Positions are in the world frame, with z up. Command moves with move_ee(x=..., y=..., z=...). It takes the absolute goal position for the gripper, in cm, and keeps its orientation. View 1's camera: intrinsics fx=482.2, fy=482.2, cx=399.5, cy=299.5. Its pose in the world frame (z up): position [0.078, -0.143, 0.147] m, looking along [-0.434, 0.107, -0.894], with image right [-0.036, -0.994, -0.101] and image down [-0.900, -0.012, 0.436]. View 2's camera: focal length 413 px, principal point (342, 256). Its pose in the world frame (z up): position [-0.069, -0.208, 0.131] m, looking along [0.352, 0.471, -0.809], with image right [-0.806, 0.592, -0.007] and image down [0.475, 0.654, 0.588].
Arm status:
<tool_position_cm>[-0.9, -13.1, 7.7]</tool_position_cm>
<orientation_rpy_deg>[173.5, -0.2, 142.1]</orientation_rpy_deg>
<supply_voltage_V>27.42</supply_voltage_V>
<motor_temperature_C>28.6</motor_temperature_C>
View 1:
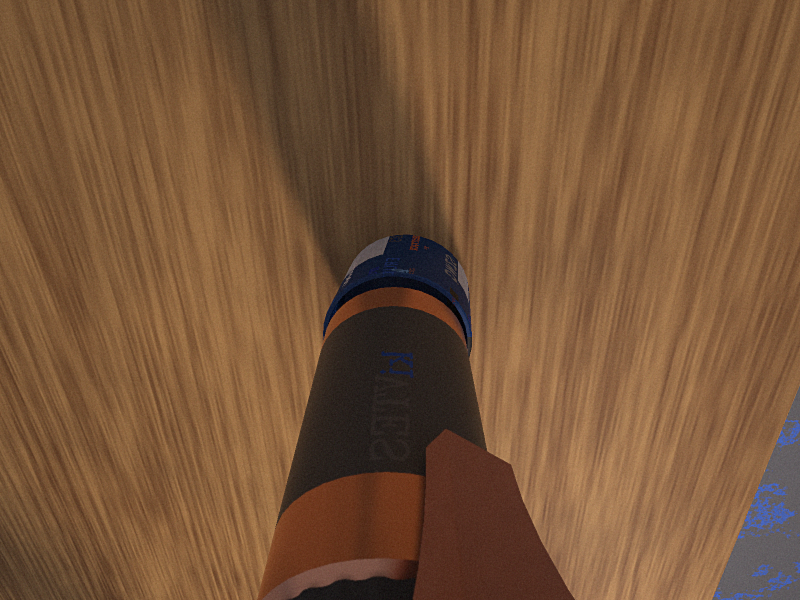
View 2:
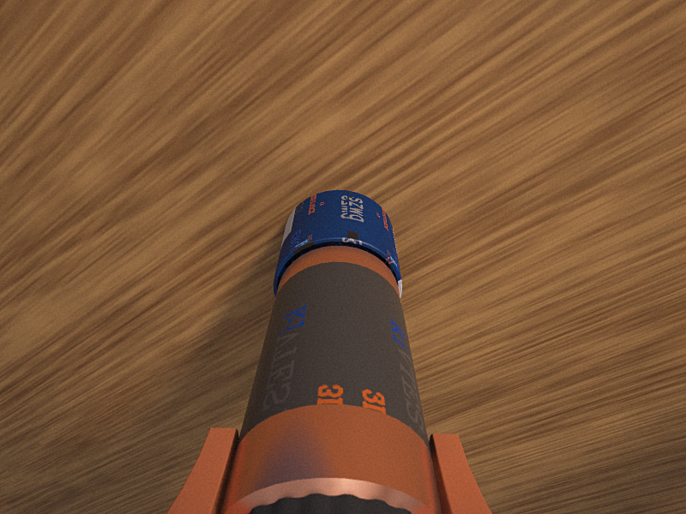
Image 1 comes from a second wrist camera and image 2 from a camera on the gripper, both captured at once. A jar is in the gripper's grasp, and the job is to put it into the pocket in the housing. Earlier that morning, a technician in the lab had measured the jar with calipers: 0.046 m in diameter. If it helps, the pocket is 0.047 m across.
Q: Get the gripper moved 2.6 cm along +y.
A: move_ee(x=-0.9, y=-10.5, z=7.7)

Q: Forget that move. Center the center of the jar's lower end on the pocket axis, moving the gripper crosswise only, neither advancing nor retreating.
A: move_ee(x=-0.9, y=-13.1, z=7.7)
